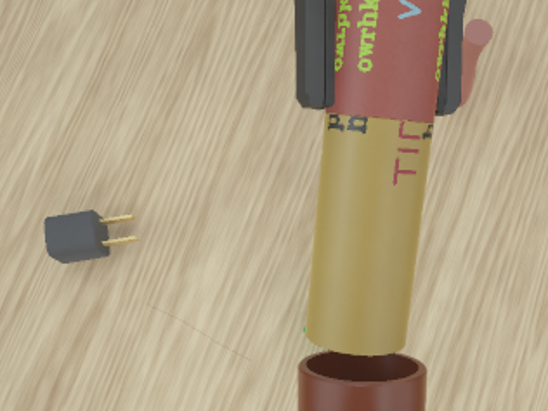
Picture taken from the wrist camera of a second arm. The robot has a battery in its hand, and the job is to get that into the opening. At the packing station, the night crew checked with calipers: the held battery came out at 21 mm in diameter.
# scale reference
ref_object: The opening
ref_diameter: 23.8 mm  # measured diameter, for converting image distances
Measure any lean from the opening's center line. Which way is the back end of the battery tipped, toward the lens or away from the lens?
Toward the lens

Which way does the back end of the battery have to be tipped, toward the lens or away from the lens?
Away from the lens

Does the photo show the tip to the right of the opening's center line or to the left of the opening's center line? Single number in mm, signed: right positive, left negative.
-2

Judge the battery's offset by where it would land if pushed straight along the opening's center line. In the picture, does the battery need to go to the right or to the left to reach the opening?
It needs to go to the right.

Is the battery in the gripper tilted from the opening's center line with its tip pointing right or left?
left

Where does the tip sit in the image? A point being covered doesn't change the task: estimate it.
[355, 338]

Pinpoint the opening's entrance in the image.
[362, 364]

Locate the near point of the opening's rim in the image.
[362, 381]

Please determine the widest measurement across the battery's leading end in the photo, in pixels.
101

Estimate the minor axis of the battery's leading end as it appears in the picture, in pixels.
33

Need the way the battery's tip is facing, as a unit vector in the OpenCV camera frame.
[-0.10, 0.97, 0.22]

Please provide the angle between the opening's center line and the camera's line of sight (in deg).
74

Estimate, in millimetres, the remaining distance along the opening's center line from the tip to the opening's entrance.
6 mm

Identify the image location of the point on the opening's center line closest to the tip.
[363, 337]

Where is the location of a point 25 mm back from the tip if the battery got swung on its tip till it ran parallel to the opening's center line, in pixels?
[358, 218]

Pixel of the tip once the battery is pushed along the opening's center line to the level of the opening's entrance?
[354, 366]
